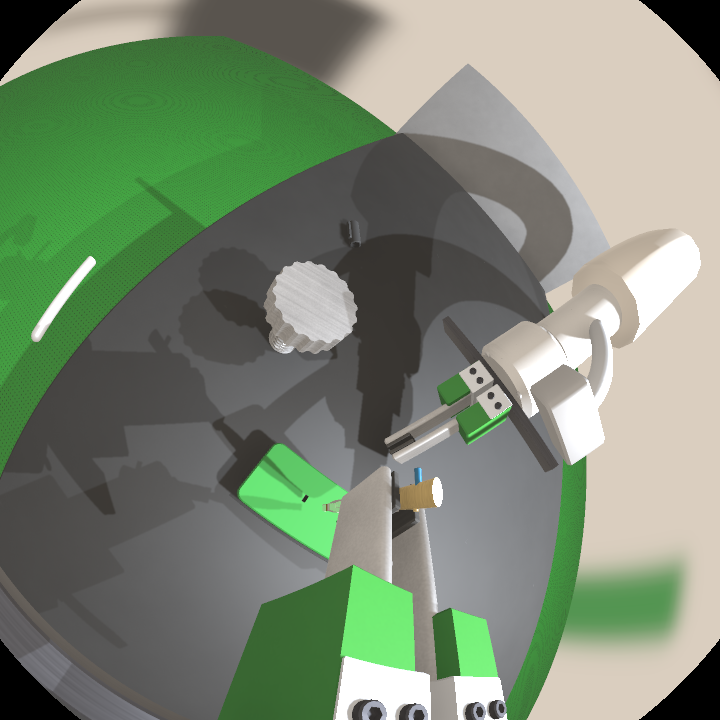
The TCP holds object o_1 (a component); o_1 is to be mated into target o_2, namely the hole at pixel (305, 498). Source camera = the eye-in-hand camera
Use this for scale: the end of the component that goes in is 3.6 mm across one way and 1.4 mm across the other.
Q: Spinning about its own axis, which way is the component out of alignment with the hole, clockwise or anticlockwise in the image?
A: It's out anticlockwise.
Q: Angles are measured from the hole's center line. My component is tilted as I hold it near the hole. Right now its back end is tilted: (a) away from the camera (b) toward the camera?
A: a
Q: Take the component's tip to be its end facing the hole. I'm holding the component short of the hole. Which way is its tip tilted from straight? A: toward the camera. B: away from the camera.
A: A
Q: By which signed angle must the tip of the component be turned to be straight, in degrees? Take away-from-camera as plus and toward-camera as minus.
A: +2°
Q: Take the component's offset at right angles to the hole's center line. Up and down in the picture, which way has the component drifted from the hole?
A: Down
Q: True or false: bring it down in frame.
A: False
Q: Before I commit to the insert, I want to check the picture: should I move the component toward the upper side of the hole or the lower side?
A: Move it toward the upper side in the picture.
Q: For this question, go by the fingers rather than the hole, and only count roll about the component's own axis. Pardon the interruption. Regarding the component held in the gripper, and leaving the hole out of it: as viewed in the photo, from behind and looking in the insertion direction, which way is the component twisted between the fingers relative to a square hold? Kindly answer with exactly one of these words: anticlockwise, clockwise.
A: anticlockwise
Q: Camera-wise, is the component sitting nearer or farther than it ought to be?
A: farther
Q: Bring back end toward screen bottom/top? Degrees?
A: Toward screen bottom, 3°
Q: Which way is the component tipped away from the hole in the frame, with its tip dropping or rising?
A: dropping
